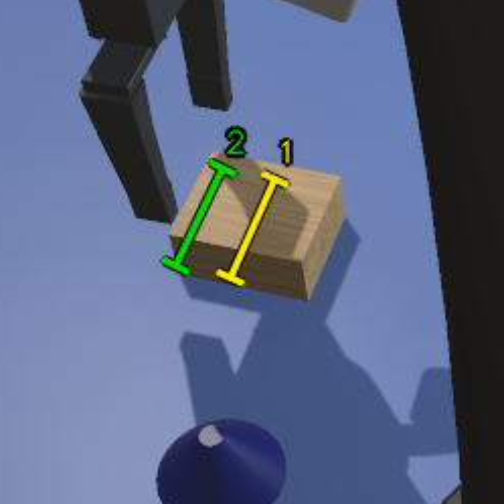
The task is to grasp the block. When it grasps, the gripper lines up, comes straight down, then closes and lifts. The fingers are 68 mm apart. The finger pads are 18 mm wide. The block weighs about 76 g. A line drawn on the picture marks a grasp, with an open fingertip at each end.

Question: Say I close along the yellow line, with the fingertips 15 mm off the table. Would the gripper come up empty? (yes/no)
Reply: no
